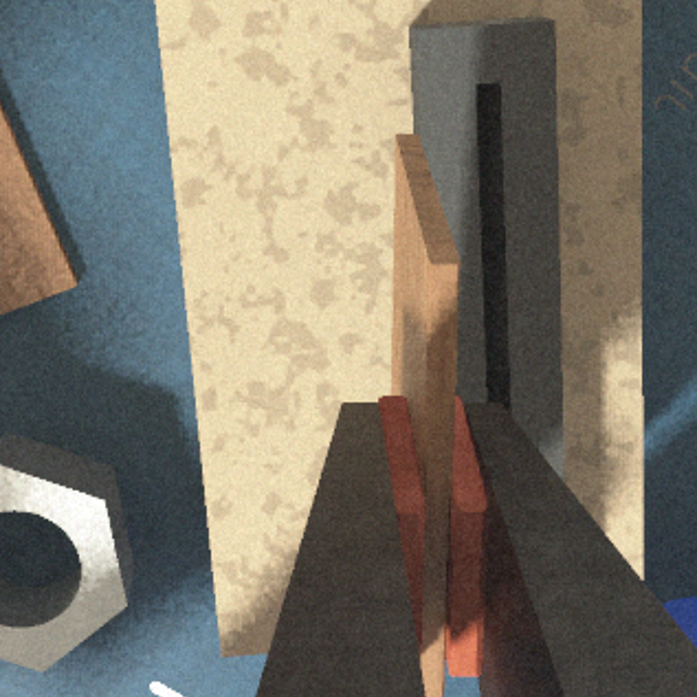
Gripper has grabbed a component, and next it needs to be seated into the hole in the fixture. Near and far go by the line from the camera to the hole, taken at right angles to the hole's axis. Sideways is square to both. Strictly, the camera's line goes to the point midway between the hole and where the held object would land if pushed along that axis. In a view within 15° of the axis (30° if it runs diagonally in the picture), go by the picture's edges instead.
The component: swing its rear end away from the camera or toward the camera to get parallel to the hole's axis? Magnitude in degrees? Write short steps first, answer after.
Leading end at (401, 397)
30 mm back along its center line: (422, 533)
If it were straight, that would be at (435, 503)
The difference has a component of 22.9 px away from the camera
At about 11.96 px/mm, that's 22.9 / 11.96 = 1.9 mm
Its rear end leans asin(1.9 / 30) = 4° that way, so its leading end points toward the camera
So: 4° toward
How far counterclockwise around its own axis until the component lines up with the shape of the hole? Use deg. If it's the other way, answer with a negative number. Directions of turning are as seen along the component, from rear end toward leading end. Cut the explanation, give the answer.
4
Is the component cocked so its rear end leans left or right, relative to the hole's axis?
Left
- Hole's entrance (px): (496, 339)
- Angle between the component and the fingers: 0°
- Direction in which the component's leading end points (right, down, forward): [-0.03, -0.40, 0.91]
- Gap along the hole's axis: 9.8 mm
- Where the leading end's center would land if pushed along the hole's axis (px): (392, 370)
